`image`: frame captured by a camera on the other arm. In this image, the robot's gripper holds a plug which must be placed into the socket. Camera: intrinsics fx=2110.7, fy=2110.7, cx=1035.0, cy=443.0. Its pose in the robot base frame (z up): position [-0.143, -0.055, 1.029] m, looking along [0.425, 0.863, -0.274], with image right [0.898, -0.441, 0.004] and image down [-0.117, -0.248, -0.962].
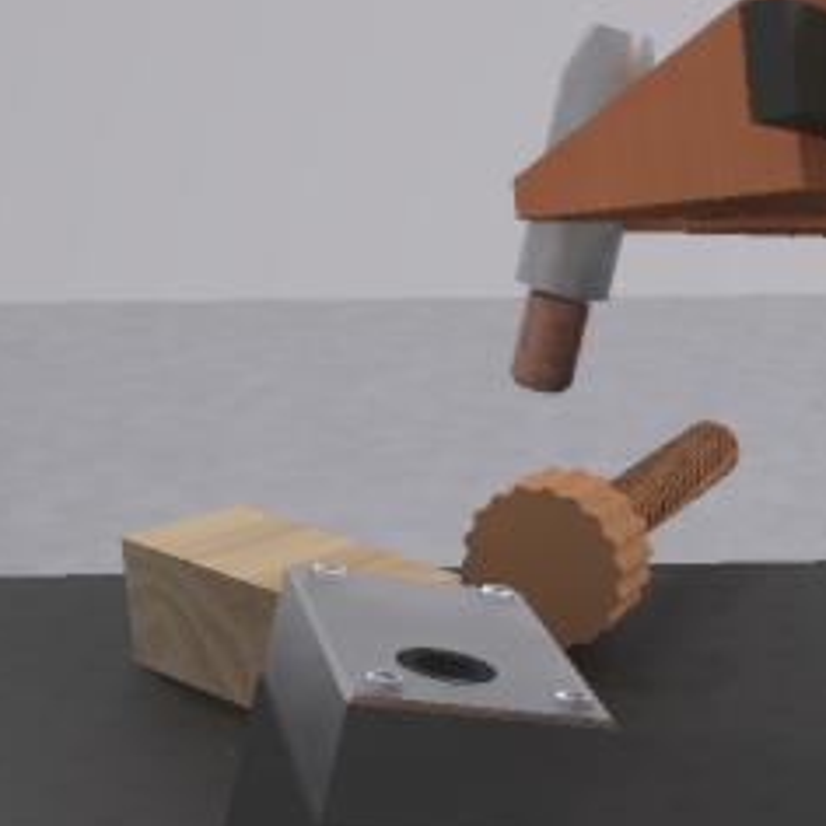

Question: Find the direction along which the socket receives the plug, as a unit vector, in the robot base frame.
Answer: [-0.28, 0.00, -0.96]
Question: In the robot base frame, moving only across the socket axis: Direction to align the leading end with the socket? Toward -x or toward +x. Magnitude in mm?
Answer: 3.4 mm -x
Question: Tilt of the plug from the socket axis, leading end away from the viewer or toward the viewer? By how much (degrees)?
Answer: 0 deg
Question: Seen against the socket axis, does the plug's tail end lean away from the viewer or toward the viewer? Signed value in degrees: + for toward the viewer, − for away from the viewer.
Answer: 0
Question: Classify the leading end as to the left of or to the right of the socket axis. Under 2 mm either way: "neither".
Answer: Right
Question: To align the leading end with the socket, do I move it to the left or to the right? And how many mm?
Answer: 3.6 mm left
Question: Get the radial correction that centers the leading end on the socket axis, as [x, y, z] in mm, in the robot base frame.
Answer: [-3.4, 0.8, 1.0]
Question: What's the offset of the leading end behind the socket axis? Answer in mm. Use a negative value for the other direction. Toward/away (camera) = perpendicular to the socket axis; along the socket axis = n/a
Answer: 0.2
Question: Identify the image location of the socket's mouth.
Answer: [446, 665]
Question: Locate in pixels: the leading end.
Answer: [538, 387]
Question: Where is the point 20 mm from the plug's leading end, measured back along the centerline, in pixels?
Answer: [571, 246]
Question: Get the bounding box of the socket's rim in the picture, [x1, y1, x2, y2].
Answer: [414, 654, 478, 677]
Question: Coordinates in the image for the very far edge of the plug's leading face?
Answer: [539, 384]
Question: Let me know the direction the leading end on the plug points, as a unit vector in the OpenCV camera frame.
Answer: [-0.26, 0.96, 0.14]
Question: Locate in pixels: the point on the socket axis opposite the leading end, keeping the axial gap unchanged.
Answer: [512, 382]
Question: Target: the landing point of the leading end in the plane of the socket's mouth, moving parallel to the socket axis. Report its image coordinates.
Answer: [472, 670]
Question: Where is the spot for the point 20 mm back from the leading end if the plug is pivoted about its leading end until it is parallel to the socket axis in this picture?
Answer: [571, 246]
